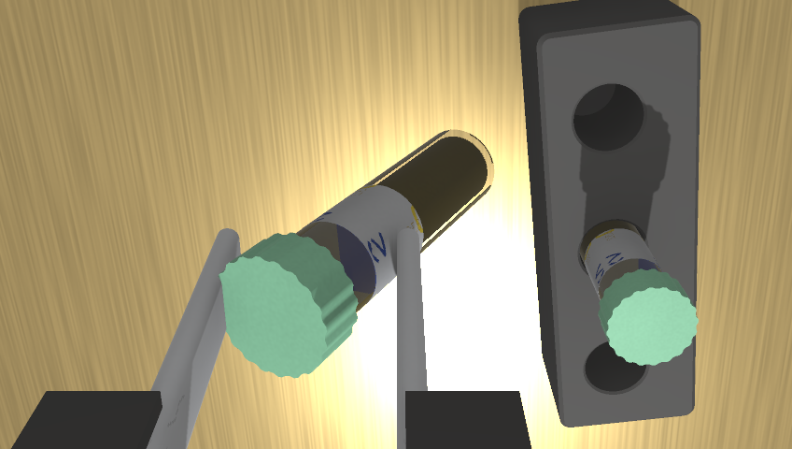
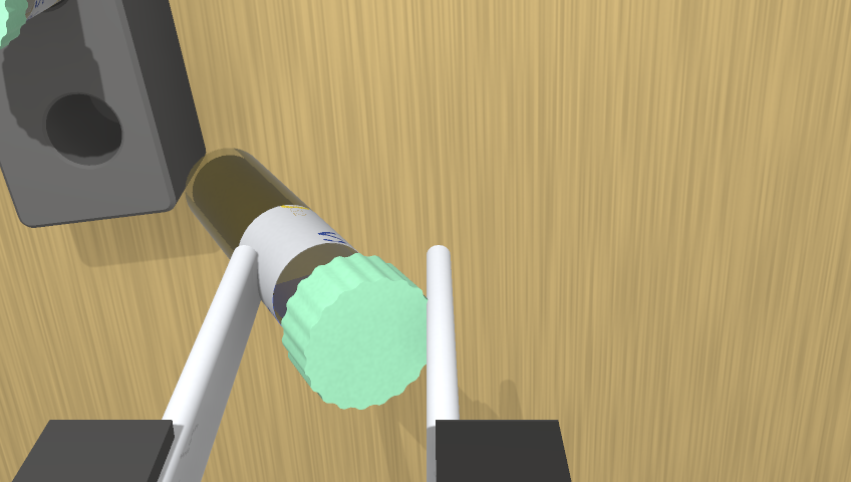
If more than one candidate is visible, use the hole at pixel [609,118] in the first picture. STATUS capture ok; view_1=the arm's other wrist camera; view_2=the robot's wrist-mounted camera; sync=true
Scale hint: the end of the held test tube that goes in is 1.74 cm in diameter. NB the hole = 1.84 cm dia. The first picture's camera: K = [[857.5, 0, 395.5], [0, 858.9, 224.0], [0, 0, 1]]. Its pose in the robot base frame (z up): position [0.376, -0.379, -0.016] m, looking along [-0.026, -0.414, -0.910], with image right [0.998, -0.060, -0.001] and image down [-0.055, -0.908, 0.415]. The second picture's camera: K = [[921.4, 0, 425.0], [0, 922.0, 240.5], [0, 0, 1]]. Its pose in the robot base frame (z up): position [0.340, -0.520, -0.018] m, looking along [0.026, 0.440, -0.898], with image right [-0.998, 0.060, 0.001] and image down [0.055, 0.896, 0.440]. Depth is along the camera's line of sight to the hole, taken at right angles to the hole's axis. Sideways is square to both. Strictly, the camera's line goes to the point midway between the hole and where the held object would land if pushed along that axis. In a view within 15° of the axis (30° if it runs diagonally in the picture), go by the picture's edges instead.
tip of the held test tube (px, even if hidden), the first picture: (460, 165)
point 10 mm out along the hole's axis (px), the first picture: (618, 130)
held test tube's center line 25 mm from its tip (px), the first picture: (409, 206)
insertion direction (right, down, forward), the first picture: [0.00, -0.41, 0.91]
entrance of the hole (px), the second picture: (83, 131)
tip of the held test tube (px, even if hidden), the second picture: (224, 186)
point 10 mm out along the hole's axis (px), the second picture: (69, 145)
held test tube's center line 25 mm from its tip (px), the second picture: (264, 228)
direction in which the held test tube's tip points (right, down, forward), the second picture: [-0.47, -0.37, 0.80]
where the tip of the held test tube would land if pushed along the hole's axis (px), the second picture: (252, 131)
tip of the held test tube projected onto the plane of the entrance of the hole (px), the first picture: (451, 118)
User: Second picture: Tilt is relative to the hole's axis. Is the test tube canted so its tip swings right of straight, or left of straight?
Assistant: Left
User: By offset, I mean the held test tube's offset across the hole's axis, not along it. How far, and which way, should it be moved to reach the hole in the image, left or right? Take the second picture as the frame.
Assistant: 41 mm left
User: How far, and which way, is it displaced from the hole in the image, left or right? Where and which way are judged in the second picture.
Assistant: 41 mm right
